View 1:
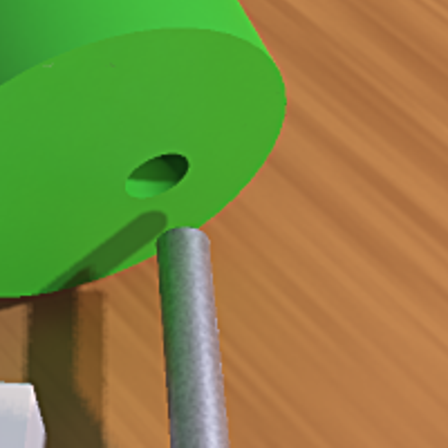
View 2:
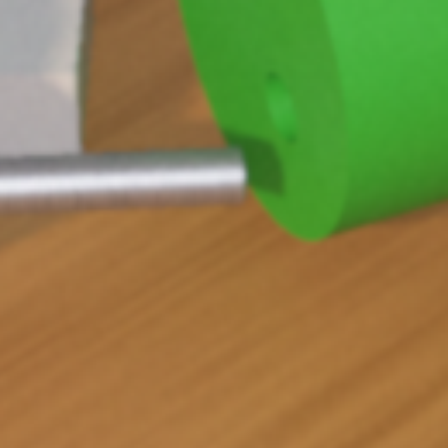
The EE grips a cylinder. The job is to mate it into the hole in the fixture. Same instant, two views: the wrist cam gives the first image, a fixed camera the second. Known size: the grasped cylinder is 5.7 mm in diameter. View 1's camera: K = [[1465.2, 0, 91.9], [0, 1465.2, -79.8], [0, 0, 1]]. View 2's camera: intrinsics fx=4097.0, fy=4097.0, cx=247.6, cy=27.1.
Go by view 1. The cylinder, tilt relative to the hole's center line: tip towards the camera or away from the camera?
Away

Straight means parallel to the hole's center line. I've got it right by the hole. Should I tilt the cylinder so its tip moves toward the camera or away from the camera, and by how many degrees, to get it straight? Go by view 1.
Tip toward the camera, 6°

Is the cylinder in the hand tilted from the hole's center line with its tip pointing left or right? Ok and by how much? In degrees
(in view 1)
Right, 18°

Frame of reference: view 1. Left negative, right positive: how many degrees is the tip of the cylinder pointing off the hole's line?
18°

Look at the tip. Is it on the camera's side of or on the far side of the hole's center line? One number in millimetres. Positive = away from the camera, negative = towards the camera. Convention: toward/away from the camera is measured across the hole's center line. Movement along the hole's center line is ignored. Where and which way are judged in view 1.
7

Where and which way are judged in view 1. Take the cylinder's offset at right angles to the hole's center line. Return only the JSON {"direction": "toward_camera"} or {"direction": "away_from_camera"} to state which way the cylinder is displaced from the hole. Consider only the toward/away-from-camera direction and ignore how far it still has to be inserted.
{"direction": "away_from_camera"}

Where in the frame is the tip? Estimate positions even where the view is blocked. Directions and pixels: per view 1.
(182, 239)

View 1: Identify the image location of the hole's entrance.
(157, 176)

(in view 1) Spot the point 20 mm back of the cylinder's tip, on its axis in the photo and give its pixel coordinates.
(197, 415)

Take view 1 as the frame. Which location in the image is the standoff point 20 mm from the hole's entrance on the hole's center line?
(235, 336)

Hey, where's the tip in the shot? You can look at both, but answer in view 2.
(243, 175)

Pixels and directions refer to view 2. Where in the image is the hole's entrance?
(281, 107)

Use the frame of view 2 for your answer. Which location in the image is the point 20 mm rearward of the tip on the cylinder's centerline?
(42, 184)

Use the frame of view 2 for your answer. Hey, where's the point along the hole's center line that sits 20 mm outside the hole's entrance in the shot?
(95, 163)

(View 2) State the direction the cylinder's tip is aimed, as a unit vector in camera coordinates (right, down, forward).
[0.99, -0.04, 0.09]

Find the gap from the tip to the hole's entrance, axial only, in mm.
5 mm

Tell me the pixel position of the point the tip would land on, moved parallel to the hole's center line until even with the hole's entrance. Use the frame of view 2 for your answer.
(284, 162)

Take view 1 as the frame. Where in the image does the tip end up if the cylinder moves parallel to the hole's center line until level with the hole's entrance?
(166, 206)

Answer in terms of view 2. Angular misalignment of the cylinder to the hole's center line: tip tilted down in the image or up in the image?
Down

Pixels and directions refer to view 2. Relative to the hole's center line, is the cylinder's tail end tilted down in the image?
No
